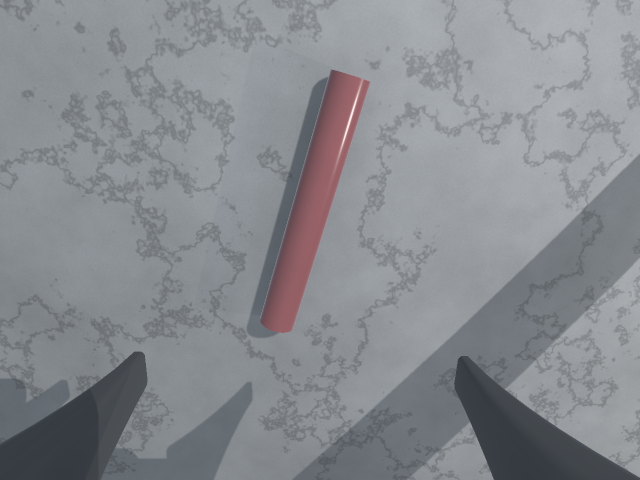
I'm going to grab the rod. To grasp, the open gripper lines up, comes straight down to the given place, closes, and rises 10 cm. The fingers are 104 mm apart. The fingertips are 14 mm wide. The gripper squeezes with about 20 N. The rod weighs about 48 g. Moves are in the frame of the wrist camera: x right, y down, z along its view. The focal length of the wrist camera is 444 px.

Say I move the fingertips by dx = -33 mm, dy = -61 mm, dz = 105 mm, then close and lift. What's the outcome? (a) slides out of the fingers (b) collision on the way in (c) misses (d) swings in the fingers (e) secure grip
e

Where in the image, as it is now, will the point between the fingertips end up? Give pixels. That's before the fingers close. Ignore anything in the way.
[253, 209]

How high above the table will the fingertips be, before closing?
6 mm

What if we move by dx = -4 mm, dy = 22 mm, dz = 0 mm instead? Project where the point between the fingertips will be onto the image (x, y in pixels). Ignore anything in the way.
[292, 433]

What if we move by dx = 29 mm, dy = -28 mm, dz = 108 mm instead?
[360, 266]
